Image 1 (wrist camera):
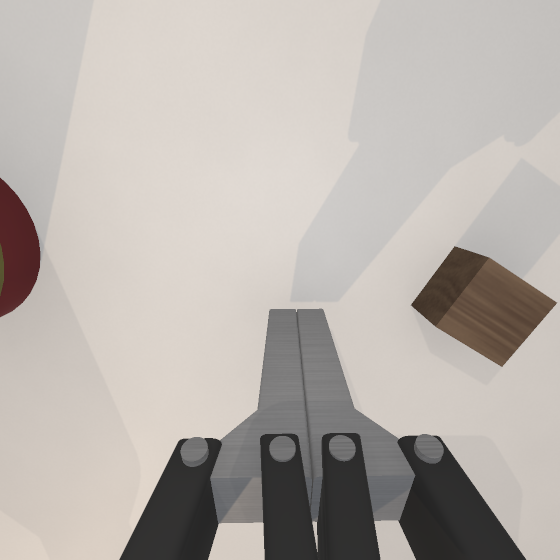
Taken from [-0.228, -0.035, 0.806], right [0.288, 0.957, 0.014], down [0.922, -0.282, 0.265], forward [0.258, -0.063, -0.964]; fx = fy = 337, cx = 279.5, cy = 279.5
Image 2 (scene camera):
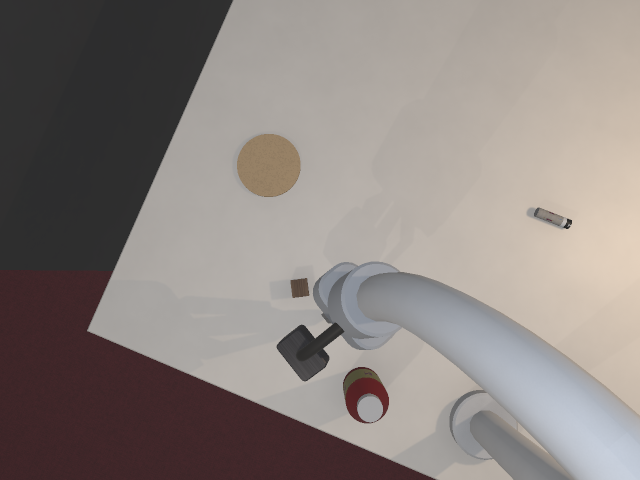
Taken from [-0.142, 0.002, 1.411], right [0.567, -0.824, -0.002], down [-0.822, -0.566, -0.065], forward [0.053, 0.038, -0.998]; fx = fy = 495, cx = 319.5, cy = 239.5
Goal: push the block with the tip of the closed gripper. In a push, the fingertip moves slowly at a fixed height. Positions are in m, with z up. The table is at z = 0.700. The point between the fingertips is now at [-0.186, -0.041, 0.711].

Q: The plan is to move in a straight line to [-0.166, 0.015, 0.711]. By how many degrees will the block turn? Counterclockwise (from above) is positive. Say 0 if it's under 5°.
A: 44
